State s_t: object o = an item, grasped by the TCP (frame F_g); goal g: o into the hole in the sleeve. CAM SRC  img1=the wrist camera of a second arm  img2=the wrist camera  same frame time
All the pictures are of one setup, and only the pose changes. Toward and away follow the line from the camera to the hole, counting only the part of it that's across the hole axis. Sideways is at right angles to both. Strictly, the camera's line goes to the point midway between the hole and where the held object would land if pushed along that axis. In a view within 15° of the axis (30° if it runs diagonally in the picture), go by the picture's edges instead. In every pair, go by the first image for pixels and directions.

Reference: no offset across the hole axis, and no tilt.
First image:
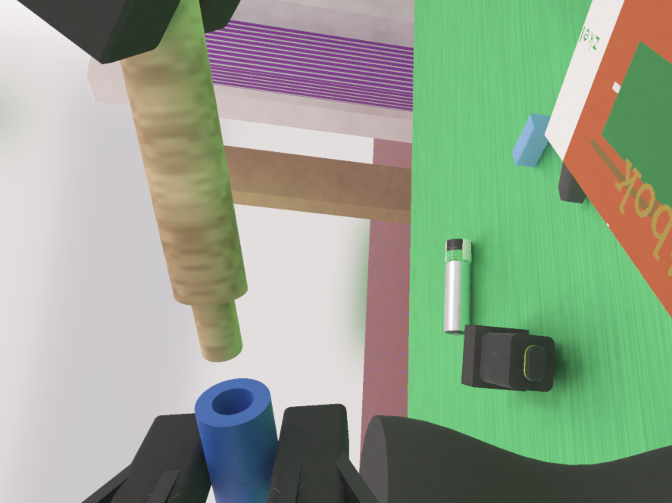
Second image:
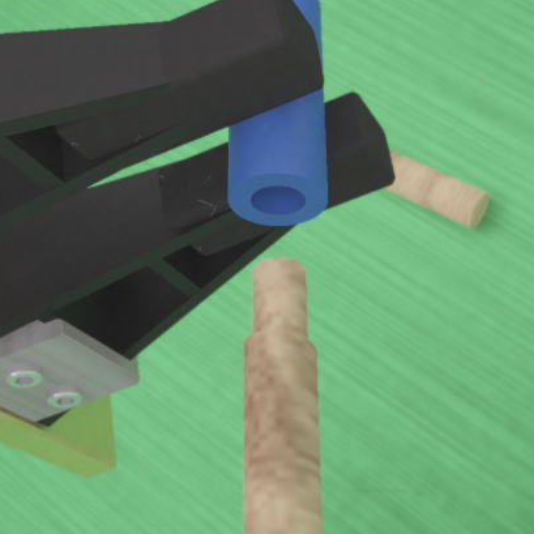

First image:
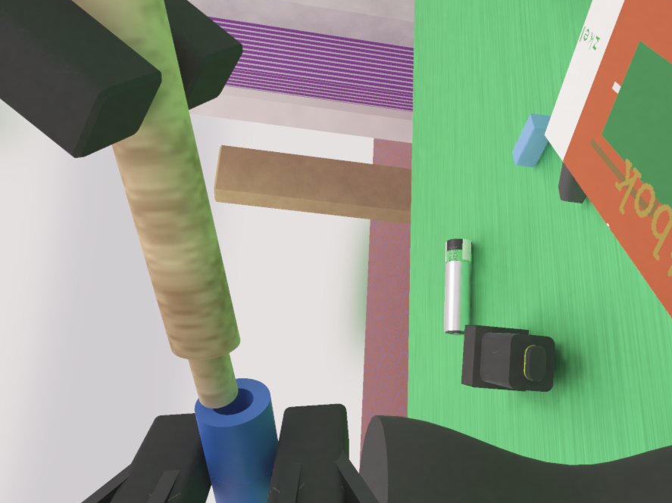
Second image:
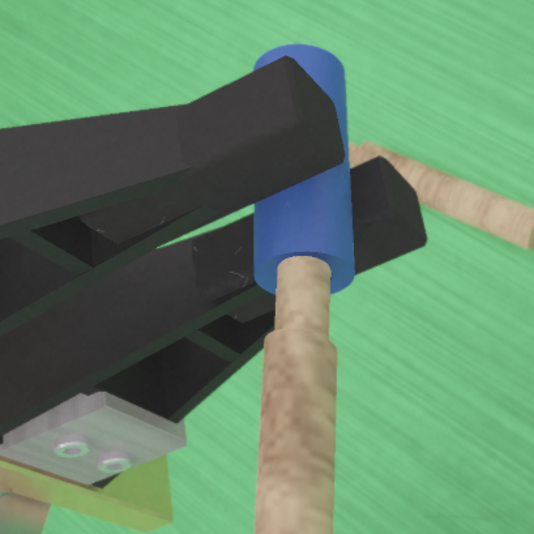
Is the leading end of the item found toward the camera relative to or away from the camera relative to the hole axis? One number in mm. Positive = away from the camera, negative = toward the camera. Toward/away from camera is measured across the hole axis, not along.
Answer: 2
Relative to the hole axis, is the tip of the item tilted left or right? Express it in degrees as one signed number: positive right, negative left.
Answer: 2
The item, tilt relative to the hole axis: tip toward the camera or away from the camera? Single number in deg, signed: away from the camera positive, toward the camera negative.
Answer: 3
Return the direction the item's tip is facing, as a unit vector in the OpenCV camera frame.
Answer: [0.10, 0.88, 0.46]

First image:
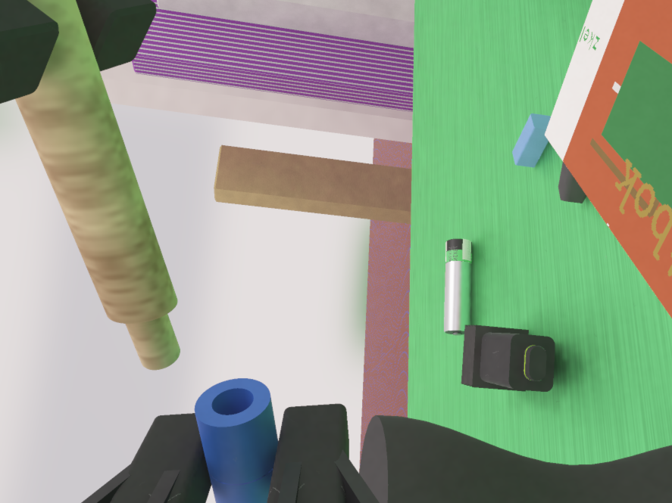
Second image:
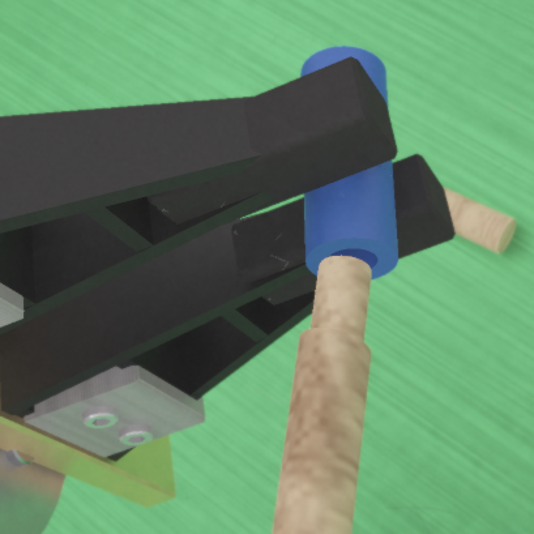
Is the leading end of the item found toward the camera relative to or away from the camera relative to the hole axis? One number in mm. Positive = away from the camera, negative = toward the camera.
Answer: 6
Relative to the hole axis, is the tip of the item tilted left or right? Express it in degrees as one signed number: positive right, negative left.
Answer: 5
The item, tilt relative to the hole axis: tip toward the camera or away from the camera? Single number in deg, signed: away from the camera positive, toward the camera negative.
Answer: 7
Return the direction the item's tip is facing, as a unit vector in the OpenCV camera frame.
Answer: [0.11, 0.83, 0.54]
